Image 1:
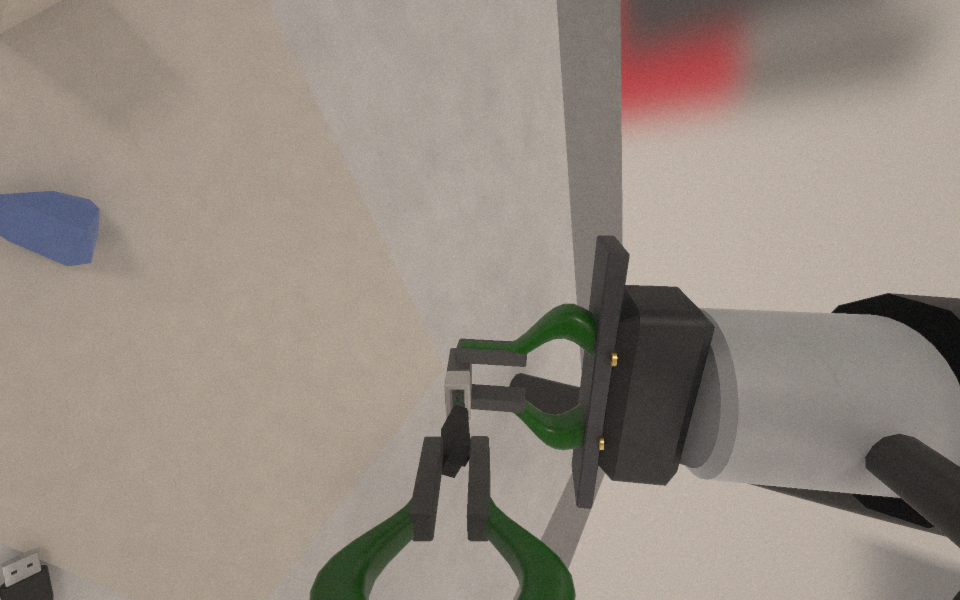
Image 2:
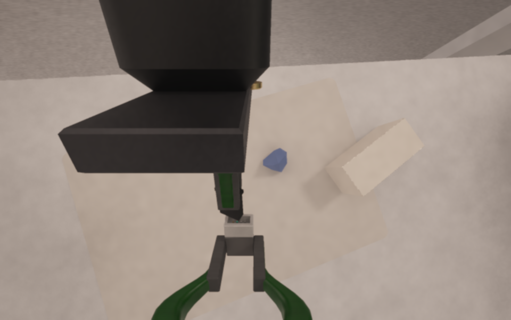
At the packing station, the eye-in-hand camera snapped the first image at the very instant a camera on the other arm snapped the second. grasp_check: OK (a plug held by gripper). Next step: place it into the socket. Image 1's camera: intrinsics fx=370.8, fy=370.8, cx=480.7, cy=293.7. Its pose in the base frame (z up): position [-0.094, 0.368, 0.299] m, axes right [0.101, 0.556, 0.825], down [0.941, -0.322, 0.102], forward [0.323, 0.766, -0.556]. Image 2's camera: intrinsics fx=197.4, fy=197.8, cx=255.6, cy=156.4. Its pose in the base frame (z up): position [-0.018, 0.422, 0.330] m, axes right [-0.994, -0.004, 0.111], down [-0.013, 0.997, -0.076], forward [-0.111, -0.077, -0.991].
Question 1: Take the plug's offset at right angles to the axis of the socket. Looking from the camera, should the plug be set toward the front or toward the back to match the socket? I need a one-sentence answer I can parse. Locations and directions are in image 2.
It should be set toward the front.
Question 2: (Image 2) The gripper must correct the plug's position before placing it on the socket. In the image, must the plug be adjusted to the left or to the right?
To the right
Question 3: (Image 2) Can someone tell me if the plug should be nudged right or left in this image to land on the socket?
It should be nudged right.
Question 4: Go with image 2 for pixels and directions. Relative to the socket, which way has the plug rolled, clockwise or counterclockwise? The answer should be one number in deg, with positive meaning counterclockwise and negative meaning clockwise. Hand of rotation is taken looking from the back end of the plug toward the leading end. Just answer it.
-26.9
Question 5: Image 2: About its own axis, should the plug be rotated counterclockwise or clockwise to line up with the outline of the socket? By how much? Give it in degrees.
counterclockwise, 26.9°
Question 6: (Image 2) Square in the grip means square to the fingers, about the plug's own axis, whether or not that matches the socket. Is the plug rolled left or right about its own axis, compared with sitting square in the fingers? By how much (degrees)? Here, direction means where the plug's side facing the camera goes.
left, 26.9°
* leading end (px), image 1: [454, 418]
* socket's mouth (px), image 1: [457, 403]
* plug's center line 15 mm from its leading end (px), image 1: [455, 454]
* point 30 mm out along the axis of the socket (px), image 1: [449, 481]
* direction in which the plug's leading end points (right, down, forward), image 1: [-0.09, -0.39, 0.92]
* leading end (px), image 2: [231, 213]
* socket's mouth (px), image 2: [238, 219]
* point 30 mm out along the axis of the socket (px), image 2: [236, 169]
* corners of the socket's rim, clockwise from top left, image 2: [228, 215], [250, 215], [250, 223], [227, 223]
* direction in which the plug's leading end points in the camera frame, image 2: [0.01, 0.82, 0.57]
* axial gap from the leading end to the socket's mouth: 2.8 mm
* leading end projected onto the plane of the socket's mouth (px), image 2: [232, 218]
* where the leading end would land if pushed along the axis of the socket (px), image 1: [454, 412]
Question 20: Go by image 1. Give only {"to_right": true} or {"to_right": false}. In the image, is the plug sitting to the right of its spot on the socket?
{"to_right": false}
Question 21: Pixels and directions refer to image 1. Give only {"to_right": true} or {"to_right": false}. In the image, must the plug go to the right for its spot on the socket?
{"to_right": true}
